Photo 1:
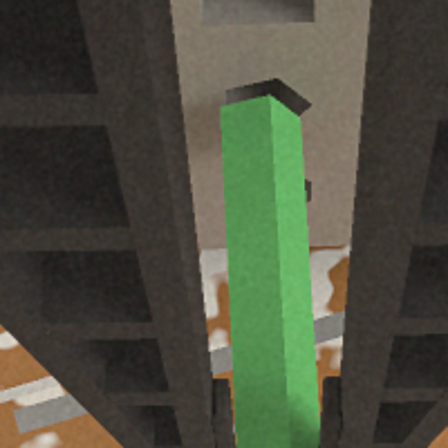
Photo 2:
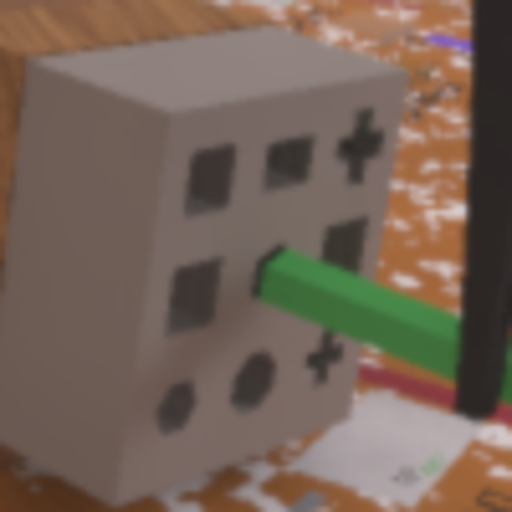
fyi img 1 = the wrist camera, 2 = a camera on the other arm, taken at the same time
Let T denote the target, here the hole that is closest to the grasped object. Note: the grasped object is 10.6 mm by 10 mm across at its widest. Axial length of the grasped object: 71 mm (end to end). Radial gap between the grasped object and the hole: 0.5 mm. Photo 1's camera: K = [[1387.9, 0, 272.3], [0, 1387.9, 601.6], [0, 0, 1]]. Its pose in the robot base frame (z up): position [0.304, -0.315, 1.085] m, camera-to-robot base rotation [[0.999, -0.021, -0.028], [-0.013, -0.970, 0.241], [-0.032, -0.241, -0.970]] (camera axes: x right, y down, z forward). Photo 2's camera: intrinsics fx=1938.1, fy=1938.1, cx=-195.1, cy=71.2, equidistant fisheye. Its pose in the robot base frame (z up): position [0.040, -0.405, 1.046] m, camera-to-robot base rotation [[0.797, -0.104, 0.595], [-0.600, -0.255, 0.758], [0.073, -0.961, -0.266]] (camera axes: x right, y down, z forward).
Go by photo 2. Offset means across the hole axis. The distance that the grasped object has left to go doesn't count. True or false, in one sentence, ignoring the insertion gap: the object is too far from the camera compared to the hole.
False, it is not too far from the camera.

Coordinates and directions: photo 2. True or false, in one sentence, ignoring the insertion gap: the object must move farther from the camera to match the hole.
True, it must move farther from the camera.

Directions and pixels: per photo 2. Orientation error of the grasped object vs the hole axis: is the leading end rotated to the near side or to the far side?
Near side

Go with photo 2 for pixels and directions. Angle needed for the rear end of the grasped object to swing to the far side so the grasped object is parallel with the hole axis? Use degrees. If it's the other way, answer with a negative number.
-2.0

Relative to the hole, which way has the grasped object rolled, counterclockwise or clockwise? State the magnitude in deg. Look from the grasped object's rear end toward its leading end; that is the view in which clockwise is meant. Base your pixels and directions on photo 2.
Clockwise, 1.4°

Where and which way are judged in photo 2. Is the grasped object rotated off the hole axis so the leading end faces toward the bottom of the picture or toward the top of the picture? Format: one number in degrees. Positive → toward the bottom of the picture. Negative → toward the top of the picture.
0.8
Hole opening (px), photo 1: [264, 106]
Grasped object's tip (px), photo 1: [256, 120]
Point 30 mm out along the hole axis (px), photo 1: [267, 324]
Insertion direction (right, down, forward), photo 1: [-0.01, -0.97, 0.24]
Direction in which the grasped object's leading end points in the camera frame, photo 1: [-0.05, -0.97, 0.24]
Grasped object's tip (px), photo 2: [277, 278]
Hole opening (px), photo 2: [271, 275]
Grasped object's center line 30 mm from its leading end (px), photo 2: [417, 335]
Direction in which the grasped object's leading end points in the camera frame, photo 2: [-0.63, -0.25, 0.73]
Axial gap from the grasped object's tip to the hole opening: 0.002 m
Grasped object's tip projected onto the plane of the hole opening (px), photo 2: [268, 274]
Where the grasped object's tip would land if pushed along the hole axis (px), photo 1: [256, 105]

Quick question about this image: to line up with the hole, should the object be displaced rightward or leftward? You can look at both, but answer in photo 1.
It should be displaced rightward.

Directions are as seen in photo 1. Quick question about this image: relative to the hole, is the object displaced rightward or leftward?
It's displaced leftward.

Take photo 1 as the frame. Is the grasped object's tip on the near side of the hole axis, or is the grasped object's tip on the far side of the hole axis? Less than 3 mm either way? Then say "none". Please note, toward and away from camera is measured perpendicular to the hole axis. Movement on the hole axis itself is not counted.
none

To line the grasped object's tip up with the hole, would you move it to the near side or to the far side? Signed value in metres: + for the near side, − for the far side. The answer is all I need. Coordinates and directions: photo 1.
0.000
